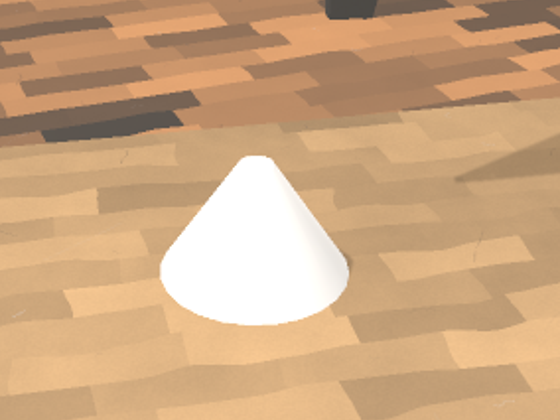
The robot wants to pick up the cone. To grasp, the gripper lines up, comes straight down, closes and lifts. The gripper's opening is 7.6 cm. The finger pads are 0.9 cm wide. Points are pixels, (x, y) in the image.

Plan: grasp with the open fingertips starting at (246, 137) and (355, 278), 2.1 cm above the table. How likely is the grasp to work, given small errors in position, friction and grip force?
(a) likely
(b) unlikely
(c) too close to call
b
